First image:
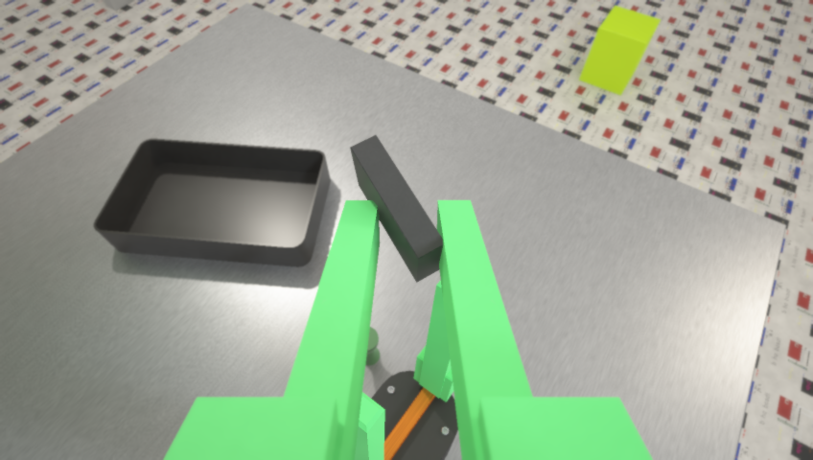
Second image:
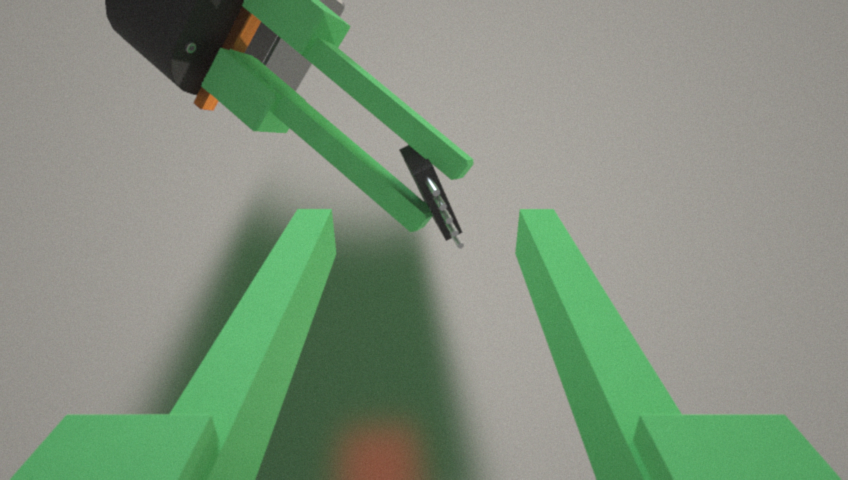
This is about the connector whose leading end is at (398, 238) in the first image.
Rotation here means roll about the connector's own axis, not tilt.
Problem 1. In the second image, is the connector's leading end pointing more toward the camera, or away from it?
toward
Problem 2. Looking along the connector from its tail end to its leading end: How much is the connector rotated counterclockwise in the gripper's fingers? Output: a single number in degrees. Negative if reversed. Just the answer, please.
30
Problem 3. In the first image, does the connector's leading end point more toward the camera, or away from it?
away
